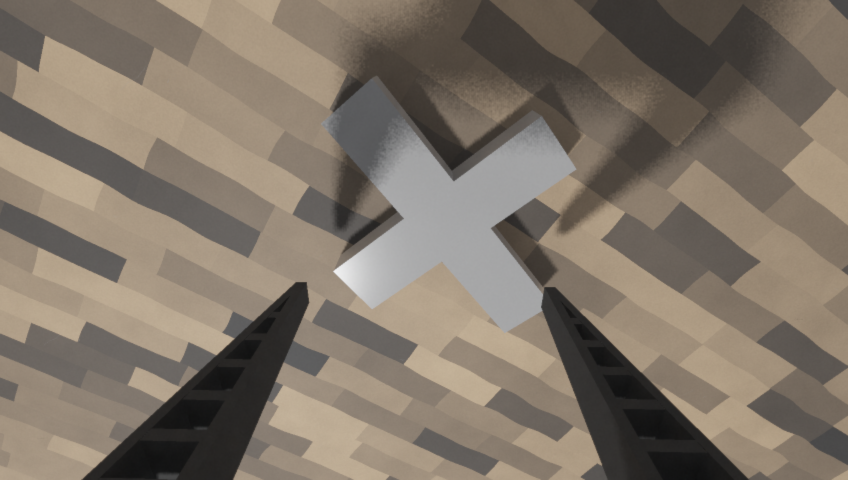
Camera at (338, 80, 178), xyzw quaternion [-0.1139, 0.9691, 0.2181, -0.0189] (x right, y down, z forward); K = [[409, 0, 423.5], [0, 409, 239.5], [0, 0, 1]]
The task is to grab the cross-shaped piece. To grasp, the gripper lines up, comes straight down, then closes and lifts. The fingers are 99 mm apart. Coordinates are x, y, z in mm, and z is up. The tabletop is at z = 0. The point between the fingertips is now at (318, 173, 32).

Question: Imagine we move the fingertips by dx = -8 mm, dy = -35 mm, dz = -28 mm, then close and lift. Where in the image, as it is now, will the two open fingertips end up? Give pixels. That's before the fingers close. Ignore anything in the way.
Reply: (350, 198) and (570, 202)

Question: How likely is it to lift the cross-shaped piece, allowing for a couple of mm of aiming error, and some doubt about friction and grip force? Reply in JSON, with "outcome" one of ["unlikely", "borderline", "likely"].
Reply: {"outcome": "likely"}

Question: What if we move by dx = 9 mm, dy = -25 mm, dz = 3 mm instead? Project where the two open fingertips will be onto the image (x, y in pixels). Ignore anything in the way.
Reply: (290, 238) and (545, 243)

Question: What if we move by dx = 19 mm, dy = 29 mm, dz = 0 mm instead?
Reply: (258, 338) and (479, 342)

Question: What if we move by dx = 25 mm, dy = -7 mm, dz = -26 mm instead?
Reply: (270, 239) and (482, 243)

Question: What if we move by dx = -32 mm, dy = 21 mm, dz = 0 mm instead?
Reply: (374, 345) and (593, 350)
